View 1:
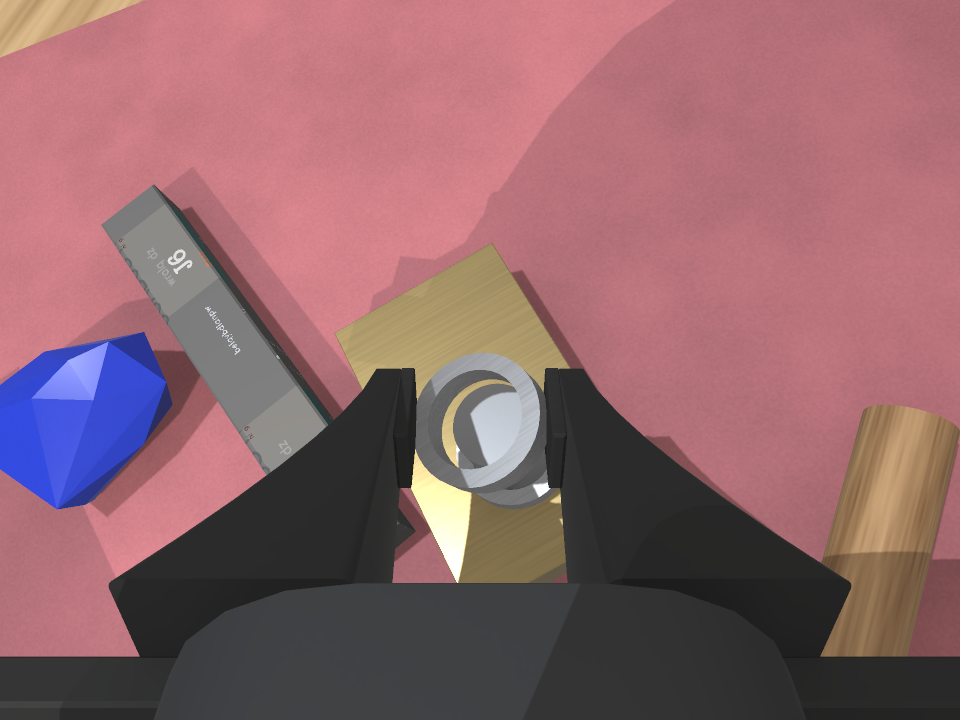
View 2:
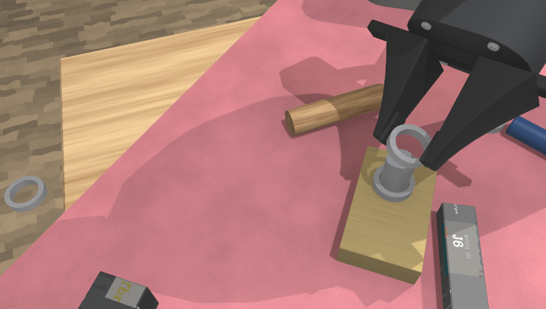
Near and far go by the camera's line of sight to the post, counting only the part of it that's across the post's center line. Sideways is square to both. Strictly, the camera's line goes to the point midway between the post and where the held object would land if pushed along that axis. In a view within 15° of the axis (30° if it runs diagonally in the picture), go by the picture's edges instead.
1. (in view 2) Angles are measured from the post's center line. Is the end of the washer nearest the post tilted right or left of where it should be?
left

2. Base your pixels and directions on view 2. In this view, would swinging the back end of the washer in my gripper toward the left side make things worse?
No

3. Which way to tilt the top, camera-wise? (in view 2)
Away from the camera.

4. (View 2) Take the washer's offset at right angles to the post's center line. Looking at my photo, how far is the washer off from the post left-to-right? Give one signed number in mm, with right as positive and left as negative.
+1.0 mm

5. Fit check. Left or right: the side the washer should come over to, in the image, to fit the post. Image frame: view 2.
Left

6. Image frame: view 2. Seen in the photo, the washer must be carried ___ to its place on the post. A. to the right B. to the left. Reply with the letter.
B

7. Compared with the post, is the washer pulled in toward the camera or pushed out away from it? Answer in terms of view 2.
Pushed out

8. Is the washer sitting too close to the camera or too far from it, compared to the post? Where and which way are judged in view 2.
Too far

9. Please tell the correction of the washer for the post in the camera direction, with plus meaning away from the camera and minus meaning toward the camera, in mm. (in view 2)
-2.5 mm
